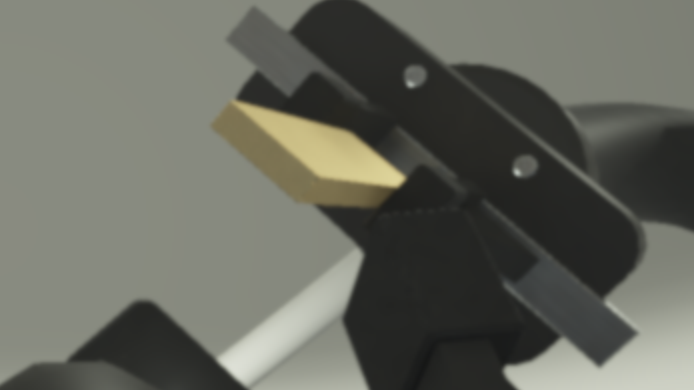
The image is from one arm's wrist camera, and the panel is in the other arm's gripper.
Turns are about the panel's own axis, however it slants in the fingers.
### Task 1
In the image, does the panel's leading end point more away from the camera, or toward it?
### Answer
Toward

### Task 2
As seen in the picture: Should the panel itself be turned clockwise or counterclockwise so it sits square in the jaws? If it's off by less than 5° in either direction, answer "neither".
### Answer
neither

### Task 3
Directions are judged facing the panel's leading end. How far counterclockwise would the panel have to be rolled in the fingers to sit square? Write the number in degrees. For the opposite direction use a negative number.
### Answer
-1

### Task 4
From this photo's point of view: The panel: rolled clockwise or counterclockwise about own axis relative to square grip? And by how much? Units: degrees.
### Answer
Counterclockwise, 1°
